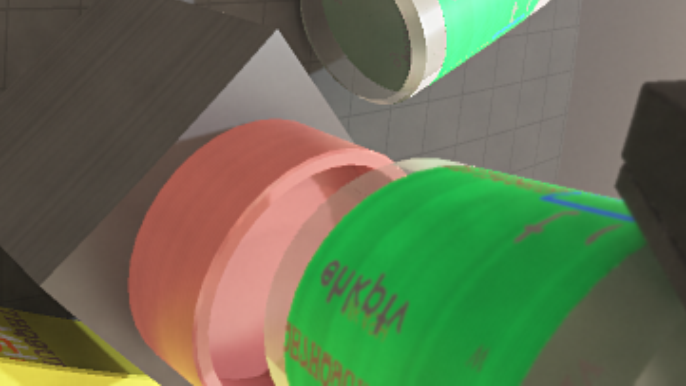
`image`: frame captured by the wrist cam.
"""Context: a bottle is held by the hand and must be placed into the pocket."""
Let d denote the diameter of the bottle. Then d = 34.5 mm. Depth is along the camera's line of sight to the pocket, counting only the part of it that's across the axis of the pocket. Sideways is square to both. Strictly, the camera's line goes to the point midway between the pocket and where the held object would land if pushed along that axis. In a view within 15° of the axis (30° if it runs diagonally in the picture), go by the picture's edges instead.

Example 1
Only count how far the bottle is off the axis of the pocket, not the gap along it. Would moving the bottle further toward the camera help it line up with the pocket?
No
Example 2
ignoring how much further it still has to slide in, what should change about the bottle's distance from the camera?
make it farther
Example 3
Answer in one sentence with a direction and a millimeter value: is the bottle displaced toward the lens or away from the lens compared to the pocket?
It is displaced 8.6 mm toward the lens.
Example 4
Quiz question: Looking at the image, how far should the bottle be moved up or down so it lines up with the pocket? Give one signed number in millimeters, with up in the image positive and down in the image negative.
-3.5 mm
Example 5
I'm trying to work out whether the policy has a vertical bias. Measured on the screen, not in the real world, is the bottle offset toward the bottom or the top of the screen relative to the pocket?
Top
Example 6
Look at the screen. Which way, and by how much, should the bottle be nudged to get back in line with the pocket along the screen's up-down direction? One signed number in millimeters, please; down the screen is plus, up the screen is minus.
+3.5 mm
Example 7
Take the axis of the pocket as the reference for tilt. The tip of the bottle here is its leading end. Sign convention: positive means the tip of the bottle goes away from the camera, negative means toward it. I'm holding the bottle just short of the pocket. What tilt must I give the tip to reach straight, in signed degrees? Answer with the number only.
-21
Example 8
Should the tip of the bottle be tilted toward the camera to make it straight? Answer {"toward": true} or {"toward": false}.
{"toward": true}
